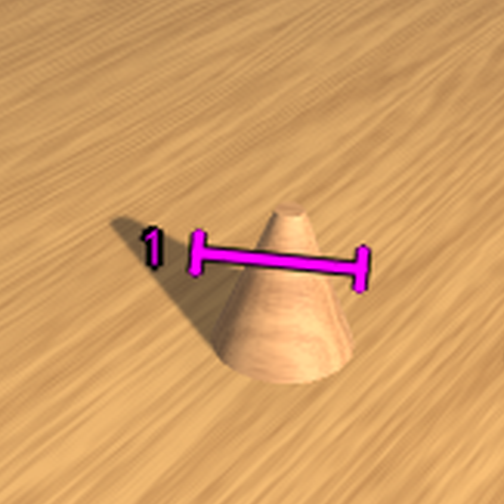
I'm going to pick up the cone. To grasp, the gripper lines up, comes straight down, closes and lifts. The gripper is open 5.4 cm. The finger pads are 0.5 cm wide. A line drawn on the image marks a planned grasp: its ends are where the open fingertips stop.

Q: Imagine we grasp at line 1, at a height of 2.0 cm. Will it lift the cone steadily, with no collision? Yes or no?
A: No
